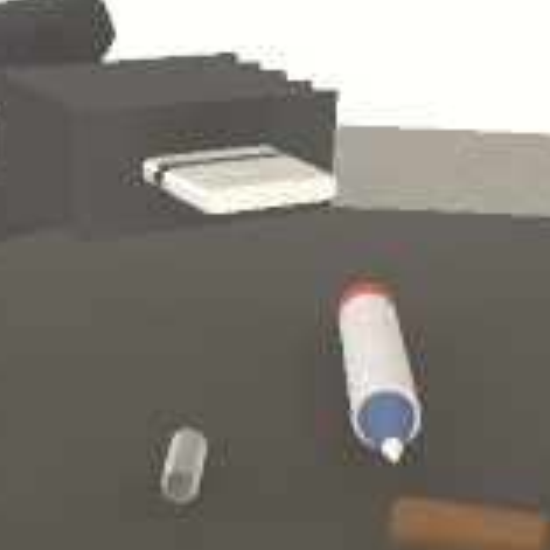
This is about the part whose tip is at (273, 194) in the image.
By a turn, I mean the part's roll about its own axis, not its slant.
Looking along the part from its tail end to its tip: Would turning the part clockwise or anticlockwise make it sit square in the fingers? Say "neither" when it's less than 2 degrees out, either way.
clockwise
